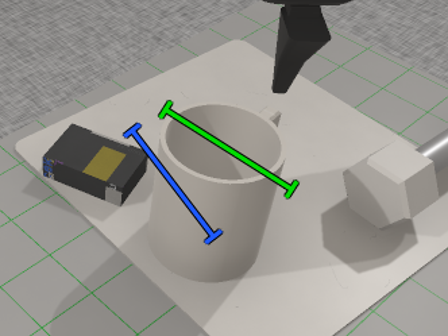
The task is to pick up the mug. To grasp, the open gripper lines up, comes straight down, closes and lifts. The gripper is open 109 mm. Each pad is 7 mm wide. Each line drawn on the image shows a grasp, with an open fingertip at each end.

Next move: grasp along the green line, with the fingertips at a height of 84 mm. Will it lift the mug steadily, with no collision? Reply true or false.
true
